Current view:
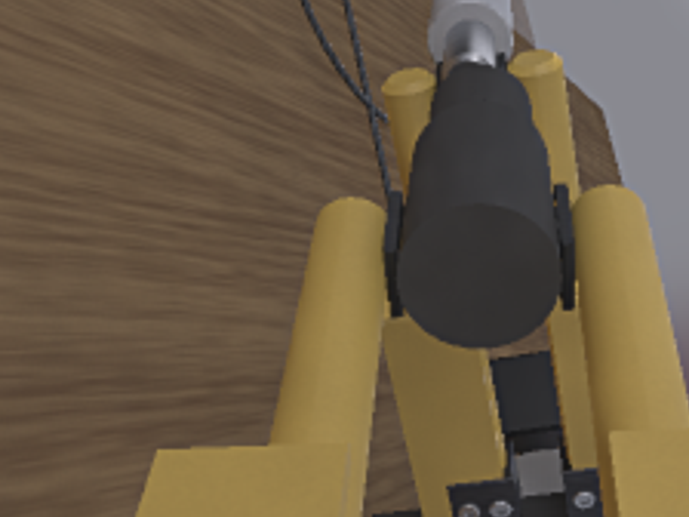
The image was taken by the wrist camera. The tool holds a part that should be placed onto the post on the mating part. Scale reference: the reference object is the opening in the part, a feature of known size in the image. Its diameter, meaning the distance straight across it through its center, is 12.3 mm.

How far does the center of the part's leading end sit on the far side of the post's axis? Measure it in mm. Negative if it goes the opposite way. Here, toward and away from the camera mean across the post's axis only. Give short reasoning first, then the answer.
Leading end at [481, 112], post at [468, 81]
Gap along the axis ≈ 18.7 mm
Pushed straight on, it lands at [481, 78]
Its miss has a component of 3.4 px toward the camera
Scale that way ≈ 4.69 px/mm
Offset = 3.4 / 4.69 = 0.7 mm
Answer: -0.7
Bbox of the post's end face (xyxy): [446, 60, 490, 102]
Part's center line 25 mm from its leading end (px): [480, 165]
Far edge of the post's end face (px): [468, 102]
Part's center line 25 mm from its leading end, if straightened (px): [480, 165]
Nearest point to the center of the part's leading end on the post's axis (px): [467, 115]
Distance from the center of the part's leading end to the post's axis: 2.7 mm
